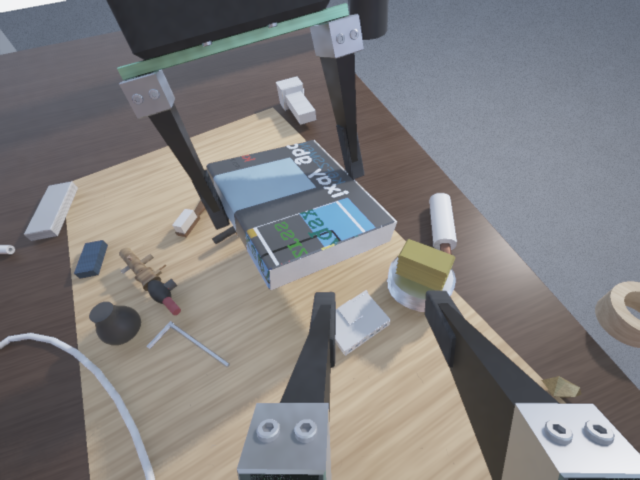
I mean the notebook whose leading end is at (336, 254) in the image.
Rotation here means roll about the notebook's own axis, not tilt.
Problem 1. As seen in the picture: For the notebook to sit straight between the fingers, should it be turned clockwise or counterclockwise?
counterclockwise
